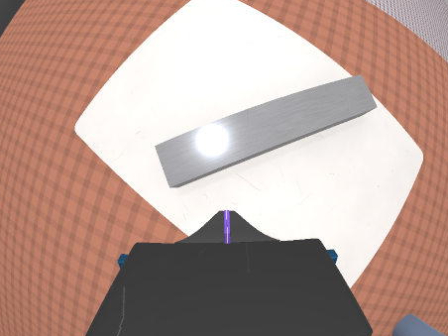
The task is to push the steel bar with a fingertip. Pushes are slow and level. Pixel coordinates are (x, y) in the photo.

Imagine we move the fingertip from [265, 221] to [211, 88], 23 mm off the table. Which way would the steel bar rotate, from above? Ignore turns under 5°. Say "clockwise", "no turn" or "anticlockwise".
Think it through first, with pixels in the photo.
In the photo, it goes mostly up.
The center of mass is at [276, 125]. Projected to the push's height, it's at [279, 121].
The push's line passes left of the center of mass.
Pushing up, left of the center of mass, turns it clockwise.
Answer: clockwise
